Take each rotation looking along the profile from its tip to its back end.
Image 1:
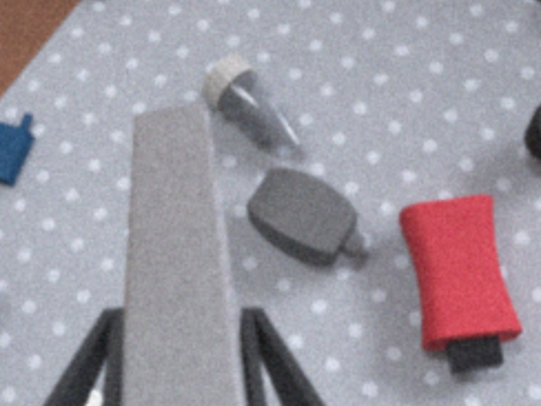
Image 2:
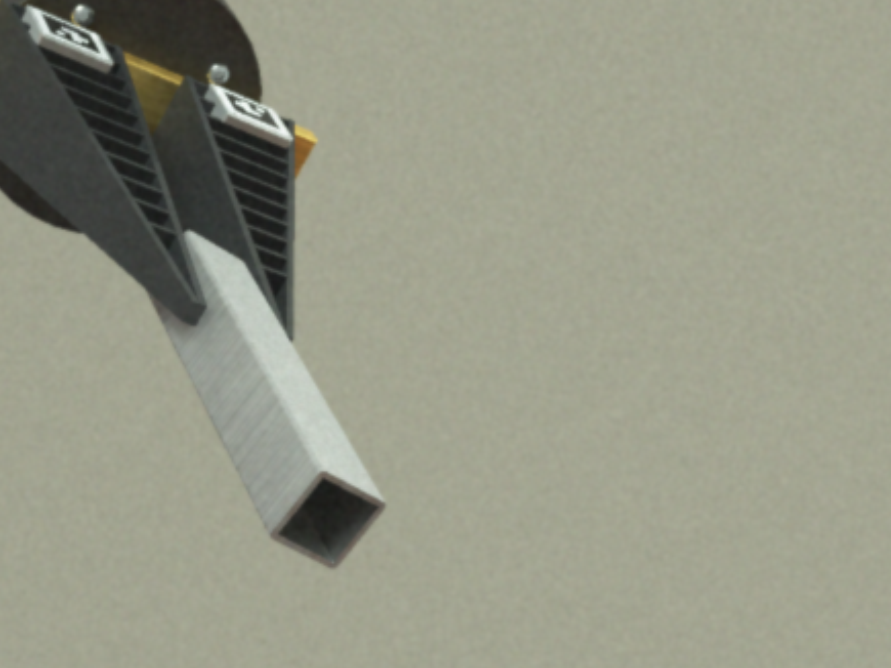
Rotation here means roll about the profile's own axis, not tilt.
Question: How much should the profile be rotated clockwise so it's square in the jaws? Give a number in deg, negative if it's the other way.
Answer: -9
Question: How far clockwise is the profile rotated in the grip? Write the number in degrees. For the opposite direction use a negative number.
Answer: 9
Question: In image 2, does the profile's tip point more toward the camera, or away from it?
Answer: toward
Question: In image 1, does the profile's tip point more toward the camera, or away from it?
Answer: away
